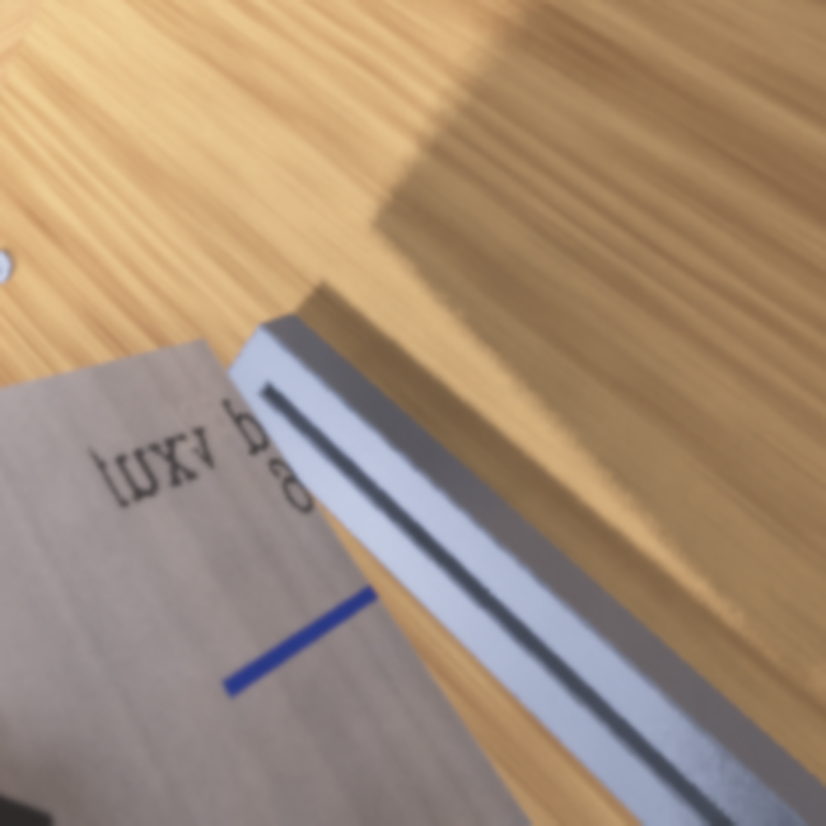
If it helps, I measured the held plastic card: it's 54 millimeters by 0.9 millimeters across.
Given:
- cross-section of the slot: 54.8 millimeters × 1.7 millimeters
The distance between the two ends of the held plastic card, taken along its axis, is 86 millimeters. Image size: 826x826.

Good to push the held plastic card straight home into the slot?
No. Swing the held plastic card's back end 6° to the right, pivoting on its tip. Roll it 12° anticlockwise, as seen from its back end. Move the held plastic card 4.9 mm to the right and 3.6 mm toward the bottom of the picture. Then push it straight in.

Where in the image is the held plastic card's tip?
[366, 582]

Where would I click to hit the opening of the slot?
[468, 583]

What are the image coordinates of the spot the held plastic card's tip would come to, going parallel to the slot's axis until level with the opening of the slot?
[417, 535]
